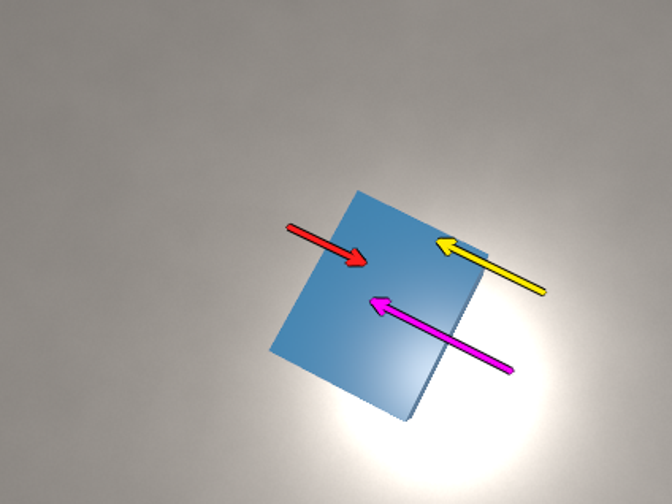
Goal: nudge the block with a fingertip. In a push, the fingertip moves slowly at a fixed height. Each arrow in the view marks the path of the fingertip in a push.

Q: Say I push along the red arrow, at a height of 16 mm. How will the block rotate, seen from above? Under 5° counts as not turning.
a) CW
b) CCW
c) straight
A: a
